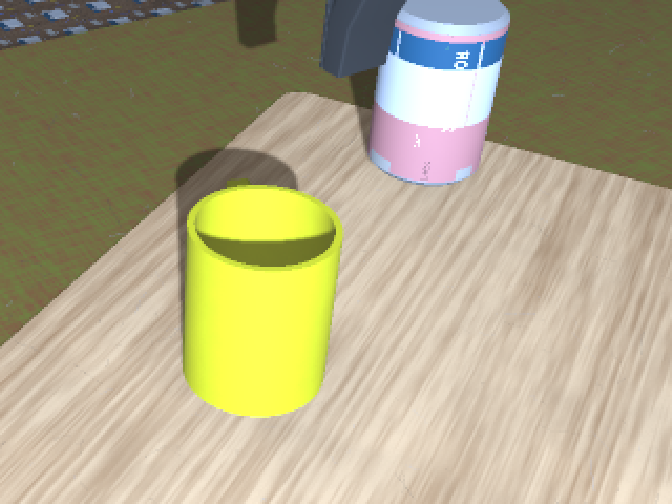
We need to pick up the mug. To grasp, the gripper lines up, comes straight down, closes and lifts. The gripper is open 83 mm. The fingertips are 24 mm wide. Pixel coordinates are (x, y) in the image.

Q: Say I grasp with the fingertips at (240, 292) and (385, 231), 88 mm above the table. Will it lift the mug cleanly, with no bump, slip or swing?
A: No.
